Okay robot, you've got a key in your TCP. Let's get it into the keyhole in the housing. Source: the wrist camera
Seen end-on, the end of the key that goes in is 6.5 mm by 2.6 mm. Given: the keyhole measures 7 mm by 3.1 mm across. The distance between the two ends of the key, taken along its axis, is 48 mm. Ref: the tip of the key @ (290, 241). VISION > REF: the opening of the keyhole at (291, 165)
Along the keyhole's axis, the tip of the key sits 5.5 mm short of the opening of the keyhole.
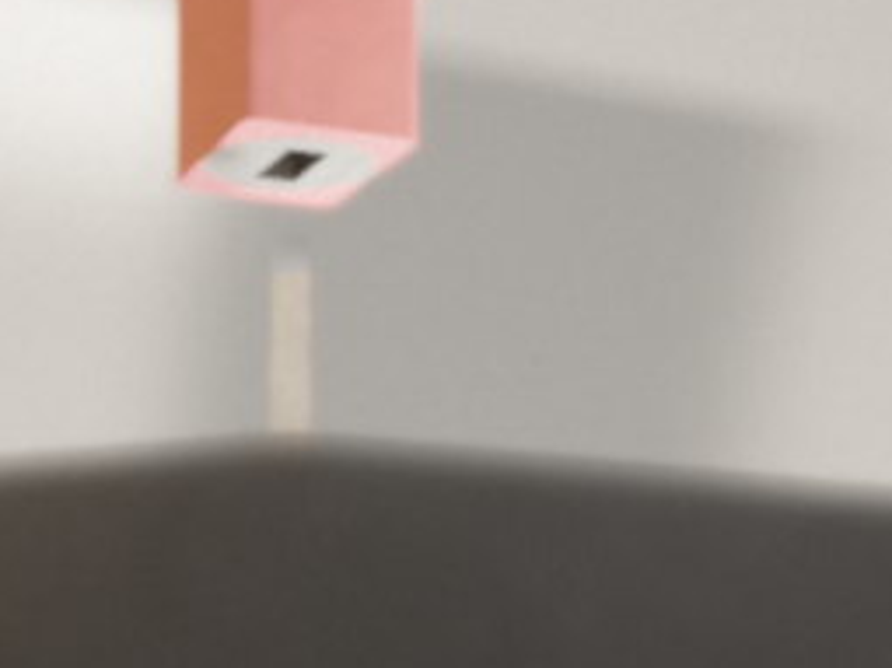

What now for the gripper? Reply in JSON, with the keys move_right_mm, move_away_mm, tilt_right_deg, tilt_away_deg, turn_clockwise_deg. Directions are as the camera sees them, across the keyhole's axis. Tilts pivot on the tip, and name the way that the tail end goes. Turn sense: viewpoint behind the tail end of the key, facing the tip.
{"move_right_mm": 0.0, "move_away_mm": -0.1, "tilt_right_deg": 0, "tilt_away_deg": 0, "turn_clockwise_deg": 21}

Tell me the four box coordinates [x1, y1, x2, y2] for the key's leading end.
[272, 238, 309, 245]

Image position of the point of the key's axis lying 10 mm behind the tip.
(290, 380)

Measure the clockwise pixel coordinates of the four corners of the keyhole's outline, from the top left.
(254, 176), (288, 148), (329, 153), (294, 181)

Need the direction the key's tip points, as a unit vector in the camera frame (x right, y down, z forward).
[0.00, -1.00, 0.00]

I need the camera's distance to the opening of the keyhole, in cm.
12.8 cm

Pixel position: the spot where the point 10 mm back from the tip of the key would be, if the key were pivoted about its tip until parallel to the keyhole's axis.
(290, 380)

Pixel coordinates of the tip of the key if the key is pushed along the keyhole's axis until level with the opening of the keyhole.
(291, 165)
